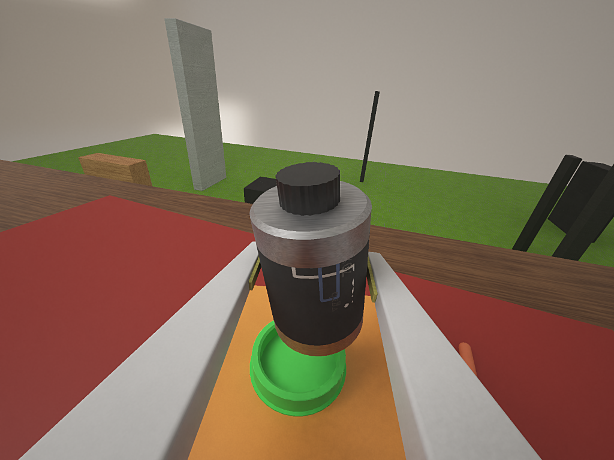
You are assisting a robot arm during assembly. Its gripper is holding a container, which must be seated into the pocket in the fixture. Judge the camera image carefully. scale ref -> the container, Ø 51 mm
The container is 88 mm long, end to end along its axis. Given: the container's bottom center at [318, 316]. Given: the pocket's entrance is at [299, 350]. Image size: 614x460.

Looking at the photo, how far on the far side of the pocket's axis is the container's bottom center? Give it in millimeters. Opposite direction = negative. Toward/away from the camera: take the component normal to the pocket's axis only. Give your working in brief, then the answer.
Bottom at [318, 316], pocket at [299, 350]
Gap along the axis ≈ 39.5 mm
Pushed straight in, it lands at [313, 357]
Its miss has a component of 5.5 px closer to the camera
Scale that way ≈ 1.37 px/mm
Offset = 5.5 / 1.37 = 4.0 mm
Answer: -4.0
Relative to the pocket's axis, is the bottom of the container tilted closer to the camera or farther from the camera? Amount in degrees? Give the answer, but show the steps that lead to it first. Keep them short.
If it were straight, the container would be seen about 41° from end-on
It's seen about 38° from end-on
Its top leans 41 - 38 = 3° closer to the camera, so its bottom points farther from the camera
Answer: Farther, 3°
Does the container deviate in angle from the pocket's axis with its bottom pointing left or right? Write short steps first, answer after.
Bottom at [318, 316]
50 mm back along its center line: [313, 248]
If it were straight, that would be at [326, 245]
The difference has a component of 13.3 px left
At about 2.08 px/mm, that's 13.3 / 2.08 = 6.4 mm
Its top leans asin(6.4 / 50) = 7° that way, so its bottom points right
Answer: Right
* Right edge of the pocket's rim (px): [337, 354]
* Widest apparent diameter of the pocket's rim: 78 px
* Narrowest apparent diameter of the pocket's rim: 71 px
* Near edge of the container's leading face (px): [316, 354]
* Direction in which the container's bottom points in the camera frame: [0.07, 0.83, 0.55]
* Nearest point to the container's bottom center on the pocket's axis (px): [302, 308]
